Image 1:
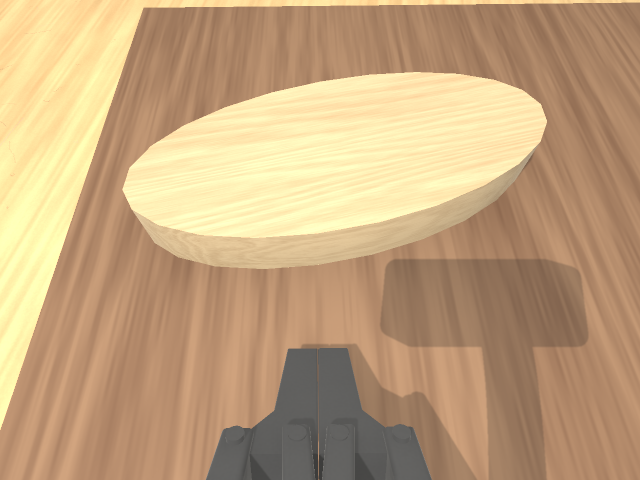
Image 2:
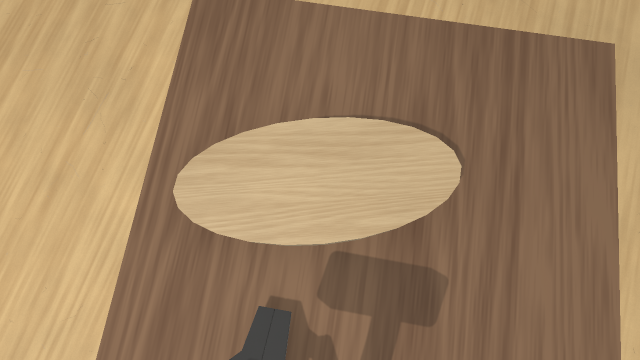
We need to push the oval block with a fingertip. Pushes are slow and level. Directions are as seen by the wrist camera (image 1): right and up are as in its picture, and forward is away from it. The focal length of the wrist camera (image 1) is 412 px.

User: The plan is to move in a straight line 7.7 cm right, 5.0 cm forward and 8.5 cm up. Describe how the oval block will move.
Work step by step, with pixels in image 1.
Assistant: The push goes from (317, 359) to (487, 140).
In image 1, it goes mostly up.
The center of mass is at (345, 163). Projected to the push's height, it's at (344, 167).
The push's line passes right of the center of mass.
Pushing up, right of the center of mass, turns it counterclockwise.
Answer: It slides, and turns counterclockwise by about 20° (seen from above).

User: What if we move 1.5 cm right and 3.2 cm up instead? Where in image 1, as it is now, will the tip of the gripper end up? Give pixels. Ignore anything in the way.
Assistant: (362, 264)

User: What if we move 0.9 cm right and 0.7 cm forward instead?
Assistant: (342, 353)

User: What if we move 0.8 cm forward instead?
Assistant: (318, 353)
